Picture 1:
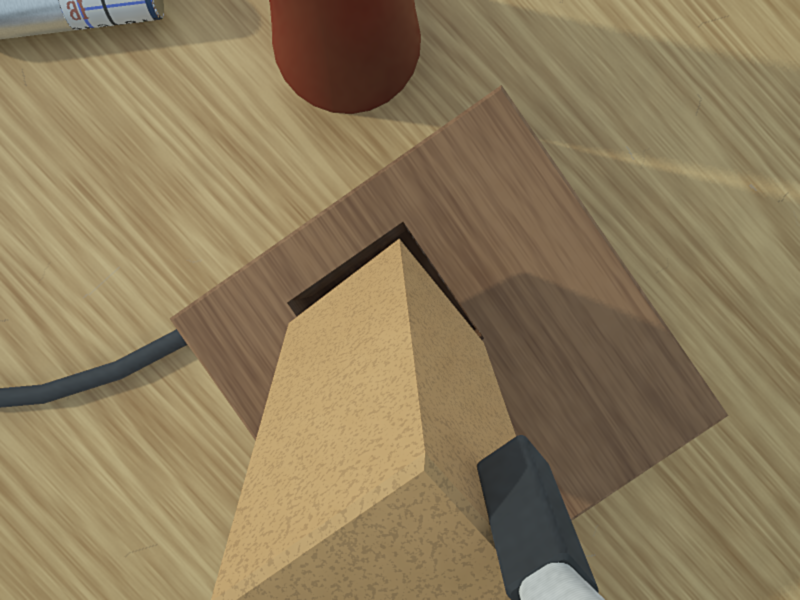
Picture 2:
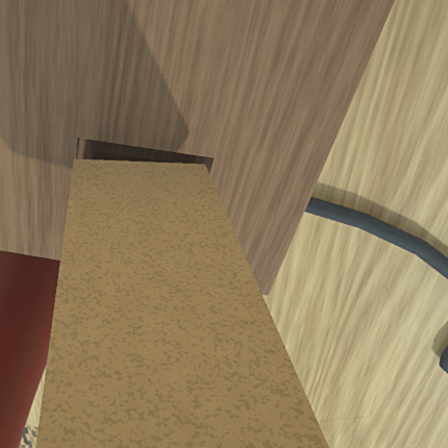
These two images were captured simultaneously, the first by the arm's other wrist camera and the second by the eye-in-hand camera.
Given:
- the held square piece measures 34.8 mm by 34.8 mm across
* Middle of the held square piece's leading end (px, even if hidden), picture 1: [387, 331]
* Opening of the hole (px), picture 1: [385, 320]
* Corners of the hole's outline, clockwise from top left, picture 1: [286, 302], [403, 221], [484, 338], [367, 418]
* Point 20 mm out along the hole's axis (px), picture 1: [381, 326]
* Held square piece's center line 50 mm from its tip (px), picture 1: [391, 432]
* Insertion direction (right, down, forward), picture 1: [0.02, -0.04, 1.00]
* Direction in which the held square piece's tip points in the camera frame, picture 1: [-0.04, -0.34, 0.94]
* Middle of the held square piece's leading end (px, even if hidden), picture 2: [134, 217]
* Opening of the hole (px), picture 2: [136, 199]
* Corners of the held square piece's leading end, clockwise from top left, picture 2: [78, 161], [199, 166], [186, 269], [75, 265]
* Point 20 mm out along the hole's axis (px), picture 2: [129, 247]
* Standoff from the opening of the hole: 10.6 mm
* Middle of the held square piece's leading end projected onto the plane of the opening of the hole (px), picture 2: [138, 193]
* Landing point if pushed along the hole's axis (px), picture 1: [389, 327]

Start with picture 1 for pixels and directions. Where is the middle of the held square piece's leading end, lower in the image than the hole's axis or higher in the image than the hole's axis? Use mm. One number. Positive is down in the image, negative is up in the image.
+1.9

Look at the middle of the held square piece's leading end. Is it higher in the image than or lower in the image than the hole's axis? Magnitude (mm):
Lower, 1.9 mm

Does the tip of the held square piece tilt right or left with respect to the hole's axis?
Left

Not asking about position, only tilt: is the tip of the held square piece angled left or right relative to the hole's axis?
Left

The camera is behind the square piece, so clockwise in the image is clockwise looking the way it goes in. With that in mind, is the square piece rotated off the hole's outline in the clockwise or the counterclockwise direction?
It's rotated off in the counterclockwise direction.

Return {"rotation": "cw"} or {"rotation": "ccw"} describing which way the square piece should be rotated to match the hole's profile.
{"rotation": "cw"}

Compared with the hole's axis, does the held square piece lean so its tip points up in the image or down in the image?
Up

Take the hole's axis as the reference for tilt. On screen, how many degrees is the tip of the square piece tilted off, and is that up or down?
17.6°, up
